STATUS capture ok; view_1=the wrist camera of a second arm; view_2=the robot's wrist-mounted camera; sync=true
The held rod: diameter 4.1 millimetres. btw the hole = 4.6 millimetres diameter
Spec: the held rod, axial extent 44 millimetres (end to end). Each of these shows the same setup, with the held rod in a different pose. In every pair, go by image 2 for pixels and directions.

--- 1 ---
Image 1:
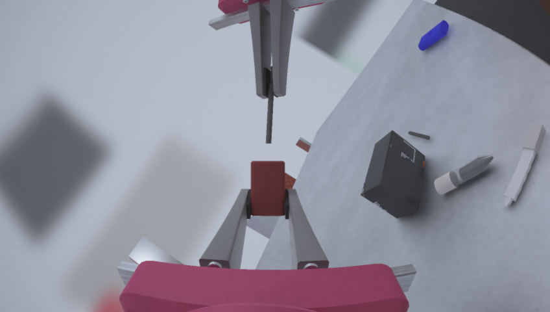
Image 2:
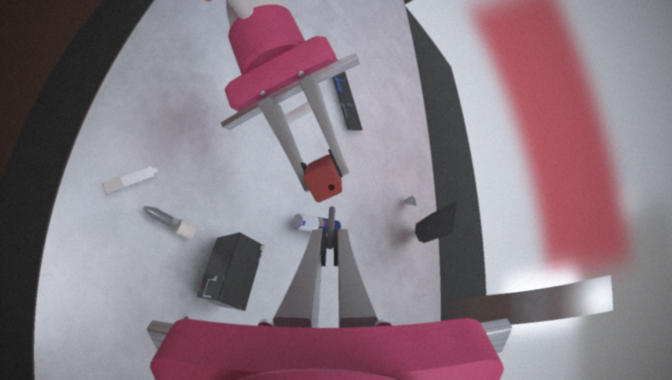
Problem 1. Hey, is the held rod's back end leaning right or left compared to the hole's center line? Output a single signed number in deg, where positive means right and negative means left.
-1
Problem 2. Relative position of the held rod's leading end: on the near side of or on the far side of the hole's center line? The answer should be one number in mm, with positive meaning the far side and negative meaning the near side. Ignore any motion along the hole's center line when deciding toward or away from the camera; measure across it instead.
10.4
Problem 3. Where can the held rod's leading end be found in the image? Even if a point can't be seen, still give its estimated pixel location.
(332, 208)
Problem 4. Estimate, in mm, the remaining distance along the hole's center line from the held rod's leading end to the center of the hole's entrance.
13.2 mm

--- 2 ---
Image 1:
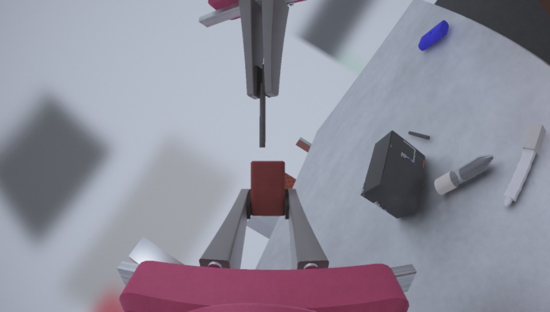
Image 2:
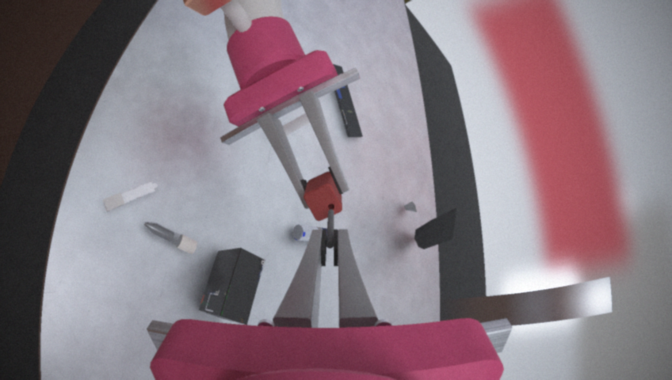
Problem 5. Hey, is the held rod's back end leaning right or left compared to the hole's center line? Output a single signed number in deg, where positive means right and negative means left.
0
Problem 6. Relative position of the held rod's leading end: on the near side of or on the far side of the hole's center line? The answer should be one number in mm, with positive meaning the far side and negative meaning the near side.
0.0
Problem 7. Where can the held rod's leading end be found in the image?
(331, 212)
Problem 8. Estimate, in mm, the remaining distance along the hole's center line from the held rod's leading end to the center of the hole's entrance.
9.5 mm

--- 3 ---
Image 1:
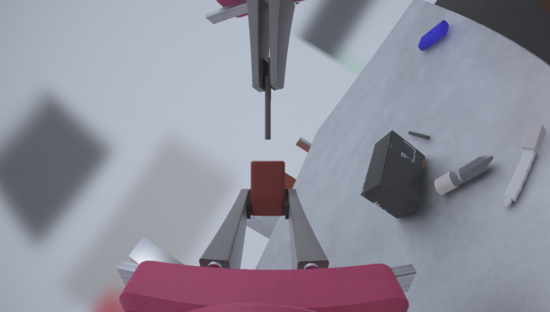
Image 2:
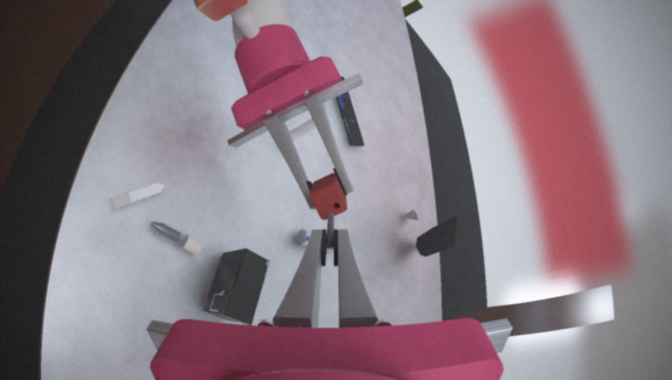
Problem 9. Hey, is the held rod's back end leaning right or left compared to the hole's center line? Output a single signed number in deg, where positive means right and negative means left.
0
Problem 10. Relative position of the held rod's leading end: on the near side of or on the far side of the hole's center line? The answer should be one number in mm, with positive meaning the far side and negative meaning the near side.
1.0
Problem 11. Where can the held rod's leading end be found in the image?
(331, 214)
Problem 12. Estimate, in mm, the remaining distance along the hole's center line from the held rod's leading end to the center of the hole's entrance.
14.9 mm
